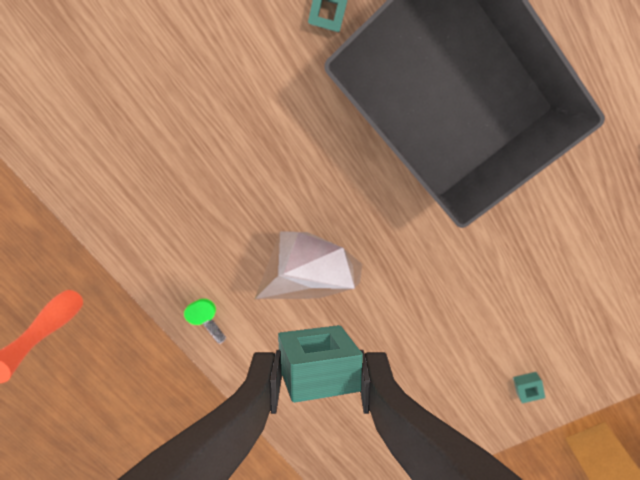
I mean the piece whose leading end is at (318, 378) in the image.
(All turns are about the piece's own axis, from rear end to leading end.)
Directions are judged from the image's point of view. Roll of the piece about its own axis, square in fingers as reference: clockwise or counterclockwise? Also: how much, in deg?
15 deg counterclockwise
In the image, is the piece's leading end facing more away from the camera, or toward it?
away
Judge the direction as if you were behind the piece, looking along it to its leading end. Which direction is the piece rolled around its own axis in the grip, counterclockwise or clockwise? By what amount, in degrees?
15 deg counterclockwise
